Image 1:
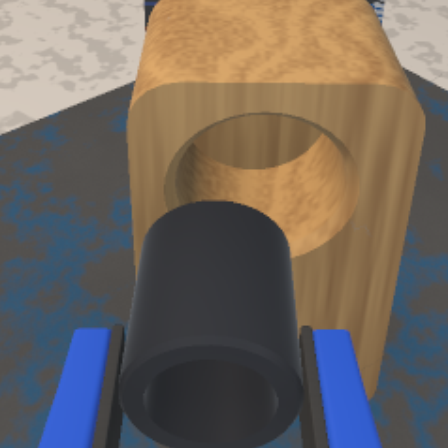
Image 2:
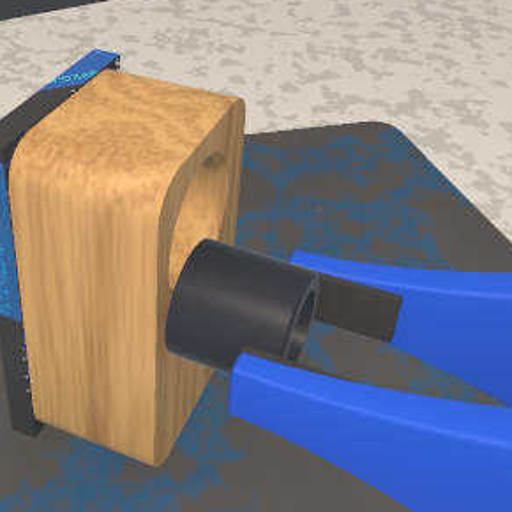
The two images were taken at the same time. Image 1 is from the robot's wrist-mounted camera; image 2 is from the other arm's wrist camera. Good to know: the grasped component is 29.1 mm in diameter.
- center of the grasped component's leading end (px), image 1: (215, 256)
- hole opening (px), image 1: (261, 192)
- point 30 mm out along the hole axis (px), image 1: (274, 344)
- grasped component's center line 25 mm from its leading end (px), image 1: (211, 386)
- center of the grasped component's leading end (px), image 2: (191, 295)
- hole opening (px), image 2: (200, 225)
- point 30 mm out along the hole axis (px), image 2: (322, 260)
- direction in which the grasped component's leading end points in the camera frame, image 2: [-0.90, -0.26, 0.35]
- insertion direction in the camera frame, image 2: [-0.91, -0.25, 0.33]
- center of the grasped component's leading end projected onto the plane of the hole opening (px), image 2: (184, 293)
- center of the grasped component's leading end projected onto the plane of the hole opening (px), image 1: (215, 248)
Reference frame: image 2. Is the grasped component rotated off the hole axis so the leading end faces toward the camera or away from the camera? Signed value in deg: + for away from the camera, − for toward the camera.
1
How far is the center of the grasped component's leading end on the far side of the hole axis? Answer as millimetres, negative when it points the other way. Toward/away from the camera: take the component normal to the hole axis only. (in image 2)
3.2
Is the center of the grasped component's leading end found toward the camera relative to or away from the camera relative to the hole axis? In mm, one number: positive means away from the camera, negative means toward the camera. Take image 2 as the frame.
3.2
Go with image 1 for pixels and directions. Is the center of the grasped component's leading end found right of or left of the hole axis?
left
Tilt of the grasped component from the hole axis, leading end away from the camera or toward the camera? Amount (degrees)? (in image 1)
0°
